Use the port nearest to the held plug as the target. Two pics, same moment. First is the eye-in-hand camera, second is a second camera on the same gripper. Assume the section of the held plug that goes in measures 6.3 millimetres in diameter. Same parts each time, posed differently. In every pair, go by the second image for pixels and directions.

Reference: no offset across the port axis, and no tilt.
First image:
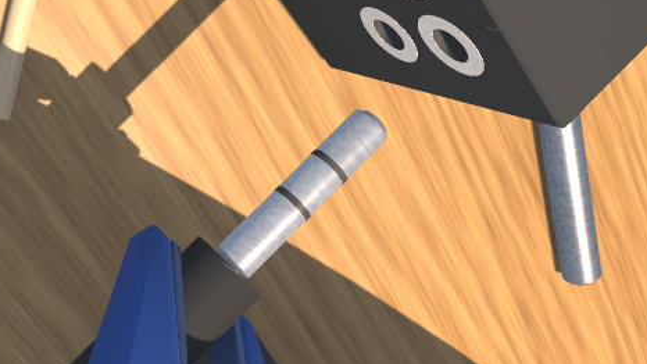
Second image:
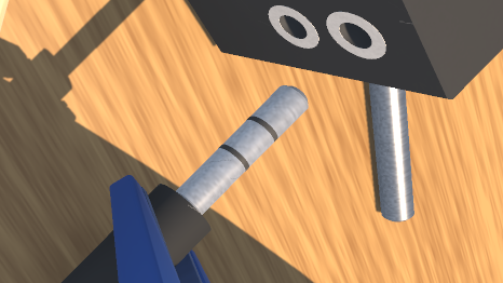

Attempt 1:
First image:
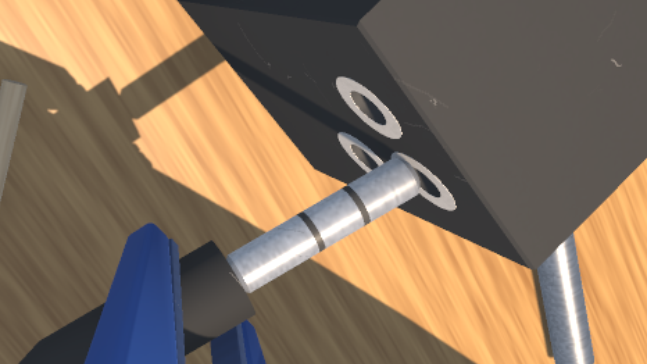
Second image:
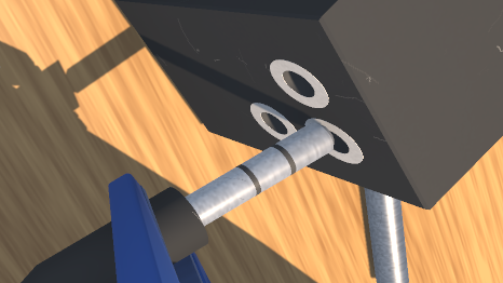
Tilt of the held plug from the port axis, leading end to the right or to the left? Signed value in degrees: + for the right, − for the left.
+14
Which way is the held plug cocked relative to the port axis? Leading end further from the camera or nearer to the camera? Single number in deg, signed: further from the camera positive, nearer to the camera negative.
+5
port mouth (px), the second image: (333, 141)

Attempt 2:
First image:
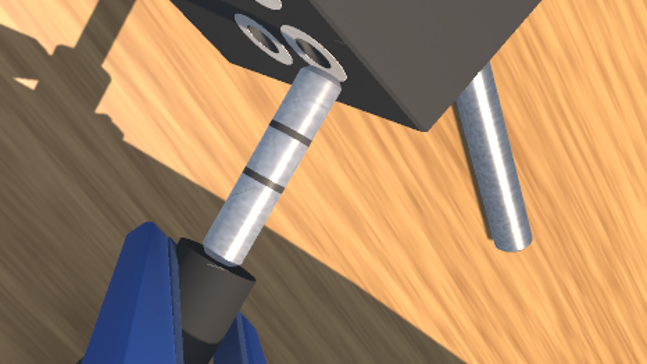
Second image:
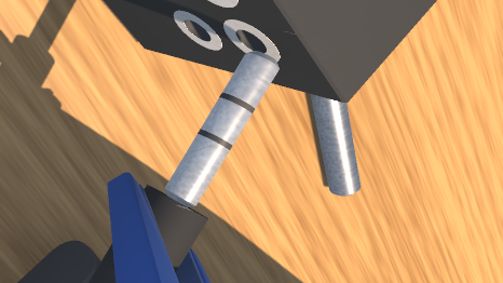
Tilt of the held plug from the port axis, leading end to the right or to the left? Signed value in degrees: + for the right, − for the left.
-10
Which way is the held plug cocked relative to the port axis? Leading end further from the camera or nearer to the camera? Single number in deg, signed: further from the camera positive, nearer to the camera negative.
-9
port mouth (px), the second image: (251, 41)
